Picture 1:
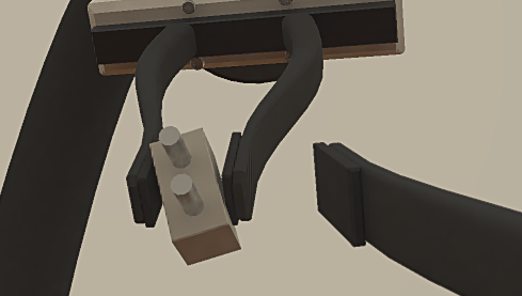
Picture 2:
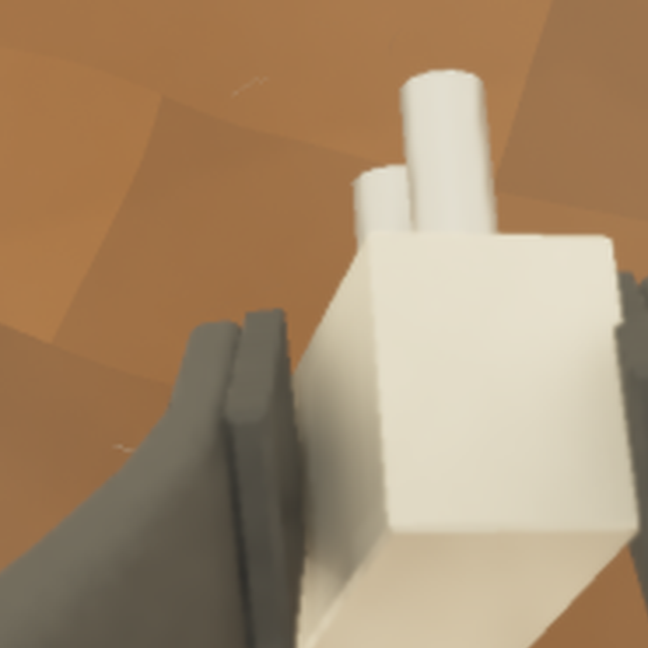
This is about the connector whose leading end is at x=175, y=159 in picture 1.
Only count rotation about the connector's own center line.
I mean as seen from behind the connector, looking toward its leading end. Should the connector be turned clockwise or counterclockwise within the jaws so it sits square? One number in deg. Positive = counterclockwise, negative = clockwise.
16
